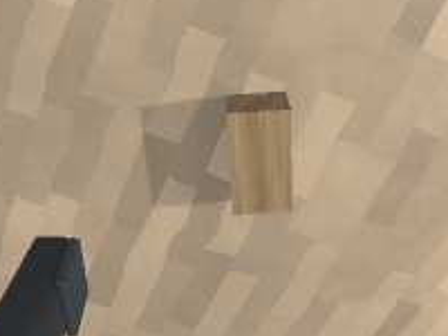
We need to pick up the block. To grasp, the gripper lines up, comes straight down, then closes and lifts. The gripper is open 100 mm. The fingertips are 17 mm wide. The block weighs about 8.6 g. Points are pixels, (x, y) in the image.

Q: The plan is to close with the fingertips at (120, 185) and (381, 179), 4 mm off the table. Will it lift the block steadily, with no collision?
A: Yes
